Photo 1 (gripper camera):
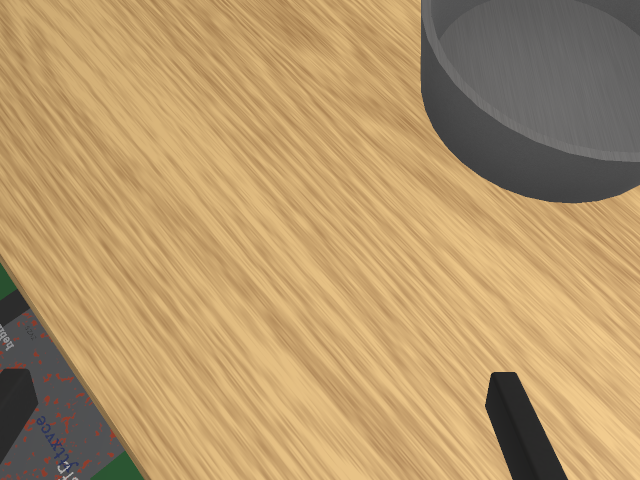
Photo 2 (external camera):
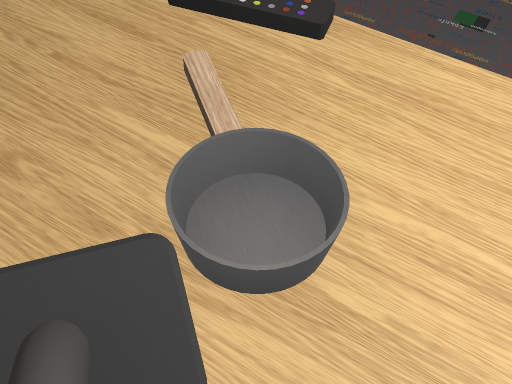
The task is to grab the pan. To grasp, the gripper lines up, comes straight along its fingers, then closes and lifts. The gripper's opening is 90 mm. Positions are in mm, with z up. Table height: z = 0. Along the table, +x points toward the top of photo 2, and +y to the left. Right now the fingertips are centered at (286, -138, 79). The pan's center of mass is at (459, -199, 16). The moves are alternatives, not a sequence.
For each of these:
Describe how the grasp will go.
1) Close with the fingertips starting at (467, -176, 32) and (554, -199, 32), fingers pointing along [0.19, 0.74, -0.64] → It swings in the fingers, since they grip too far from its center of mass.
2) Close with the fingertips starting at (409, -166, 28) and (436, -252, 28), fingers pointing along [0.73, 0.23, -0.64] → A finger hits the pan on the way in.
